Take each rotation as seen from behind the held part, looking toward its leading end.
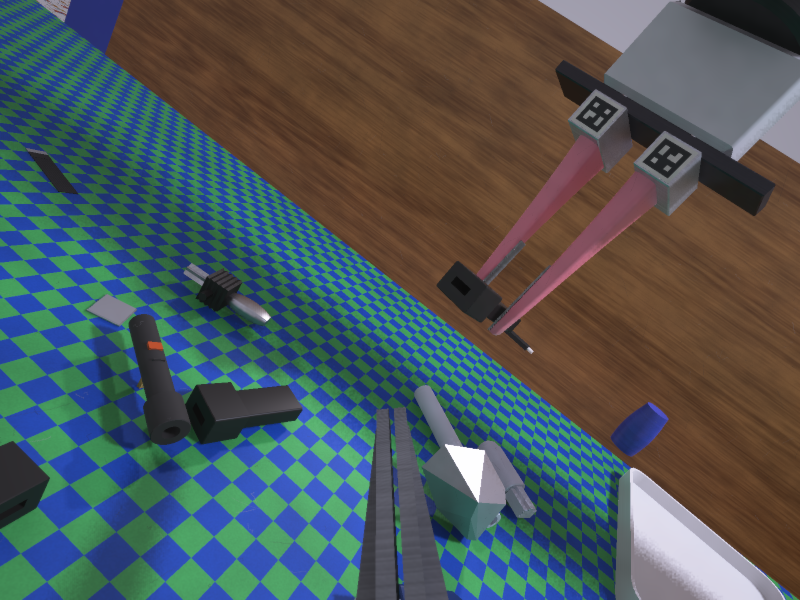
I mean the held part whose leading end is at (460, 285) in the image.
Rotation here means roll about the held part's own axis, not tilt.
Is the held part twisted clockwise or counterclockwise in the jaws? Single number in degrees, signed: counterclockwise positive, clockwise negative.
-2.8

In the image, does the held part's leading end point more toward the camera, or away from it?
toward
